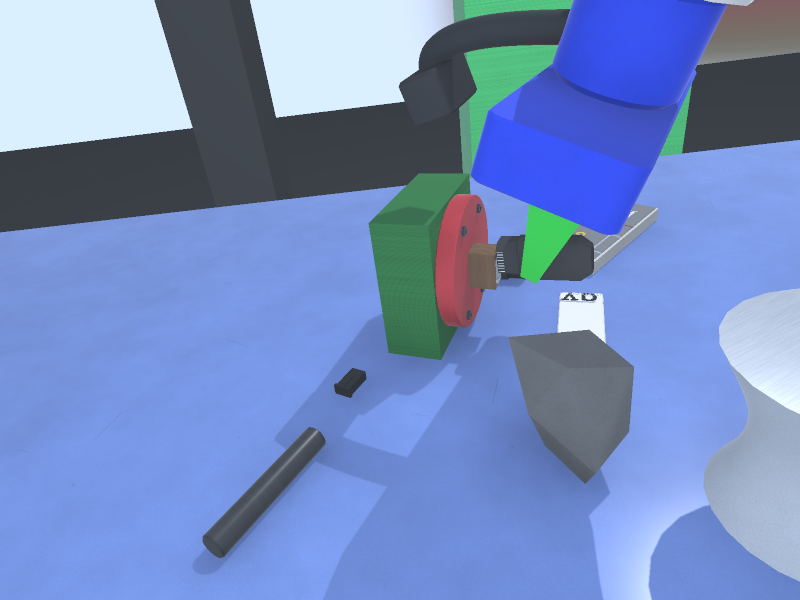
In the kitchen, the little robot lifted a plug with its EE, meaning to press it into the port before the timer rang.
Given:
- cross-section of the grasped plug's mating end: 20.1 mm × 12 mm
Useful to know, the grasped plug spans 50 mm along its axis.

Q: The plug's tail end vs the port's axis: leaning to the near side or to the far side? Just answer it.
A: near side
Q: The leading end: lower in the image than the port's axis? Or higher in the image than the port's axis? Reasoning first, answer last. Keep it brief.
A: Leading end at (499, 256), port at (498, 267)
Gap along the axis ≈ 2.6 mm
Pushed straight in, it lands at (495, 256)
Its miss has a component of 10.4 px toward the top of the picture
Scale that way ≈ 1.73 px/mm
Offset = 10.4 / 1.73 = 6.0 mm
Answer: higher
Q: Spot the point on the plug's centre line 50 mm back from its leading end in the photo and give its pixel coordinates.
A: (592, 258)
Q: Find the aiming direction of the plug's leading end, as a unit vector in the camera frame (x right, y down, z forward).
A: [-0.89, -0.05, 0.46]
